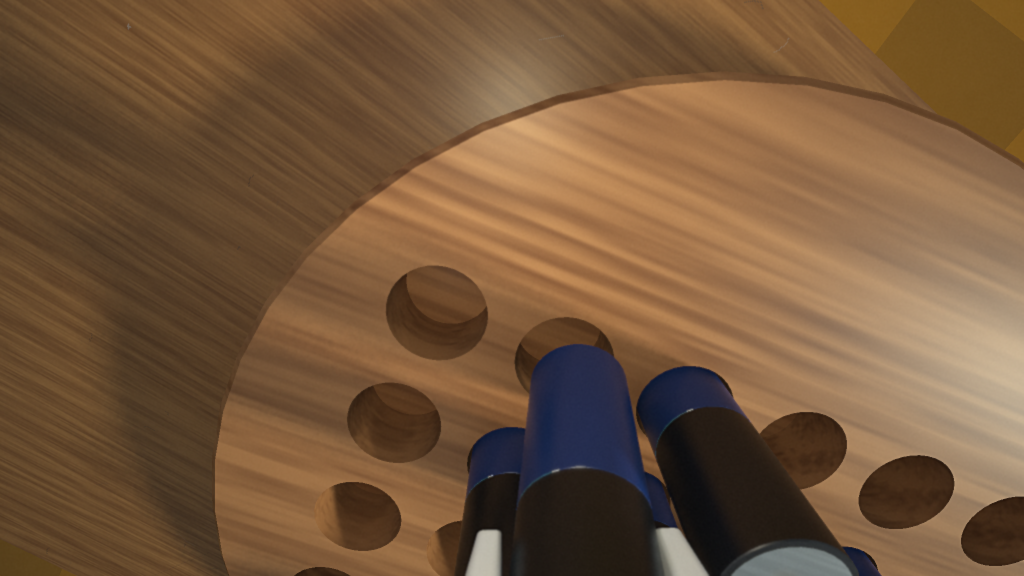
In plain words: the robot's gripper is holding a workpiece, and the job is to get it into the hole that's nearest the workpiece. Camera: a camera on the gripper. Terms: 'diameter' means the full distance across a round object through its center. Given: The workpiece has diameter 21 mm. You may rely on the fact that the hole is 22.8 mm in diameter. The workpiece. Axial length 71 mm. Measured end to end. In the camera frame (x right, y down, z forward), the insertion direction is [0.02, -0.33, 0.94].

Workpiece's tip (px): (578, 384)
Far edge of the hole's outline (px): (572, 405)
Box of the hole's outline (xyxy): [514, 317, 614, 406]
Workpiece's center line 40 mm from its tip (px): (584, 539)
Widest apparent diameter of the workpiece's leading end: 96 px
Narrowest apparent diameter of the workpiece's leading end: 80 px
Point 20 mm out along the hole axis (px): (572, 412)
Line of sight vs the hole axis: 28°
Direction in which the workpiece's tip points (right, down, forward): [0.10, -0.40, 0.91]
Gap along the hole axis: 5.4 mm
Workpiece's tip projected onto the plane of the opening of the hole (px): (575, 372)
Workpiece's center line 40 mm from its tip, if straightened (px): (606, 525)
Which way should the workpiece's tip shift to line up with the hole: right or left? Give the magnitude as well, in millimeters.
Left, 2.2 mm
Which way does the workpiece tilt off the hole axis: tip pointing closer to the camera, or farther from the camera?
Closer
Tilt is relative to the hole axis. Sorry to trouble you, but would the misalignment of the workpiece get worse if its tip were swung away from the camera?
No
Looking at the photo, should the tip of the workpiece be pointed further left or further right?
It should be pointed further left.
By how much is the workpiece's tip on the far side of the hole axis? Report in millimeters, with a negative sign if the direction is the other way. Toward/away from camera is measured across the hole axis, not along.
2.9
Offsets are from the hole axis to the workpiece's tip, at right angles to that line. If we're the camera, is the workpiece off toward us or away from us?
away from us
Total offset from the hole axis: 3.6 mm
